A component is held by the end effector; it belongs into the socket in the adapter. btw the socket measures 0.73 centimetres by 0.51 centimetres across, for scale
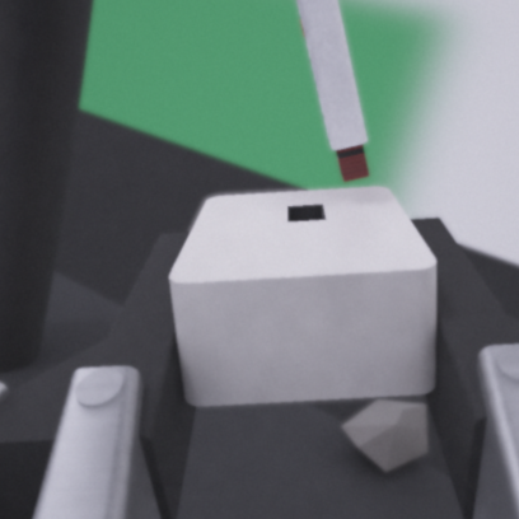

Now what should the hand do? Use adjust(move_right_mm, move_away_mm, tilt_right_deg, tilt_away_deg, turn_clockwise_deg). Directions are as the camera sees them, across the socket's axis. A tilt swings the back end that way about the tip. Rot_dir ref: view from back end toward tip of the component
adjust(-7.8, -7.7, 10, 1, -1)

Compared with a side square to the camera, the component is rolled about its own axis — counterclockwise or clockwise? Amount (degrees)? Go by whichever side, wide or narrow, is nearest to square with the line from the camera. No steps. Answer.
2.7 deg counterclockwise

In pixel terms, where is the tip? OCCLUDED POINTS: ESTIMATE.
[354, 174]

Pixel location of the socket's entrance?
[305, 212]

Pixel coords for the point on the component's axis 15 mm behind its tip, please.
[334, 82]

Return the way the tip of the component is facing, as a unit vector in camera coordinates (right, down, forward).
[0.24, 0.94, 0.25]

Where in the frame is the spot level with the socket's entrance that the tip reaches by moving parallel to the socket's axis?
[355, 195]
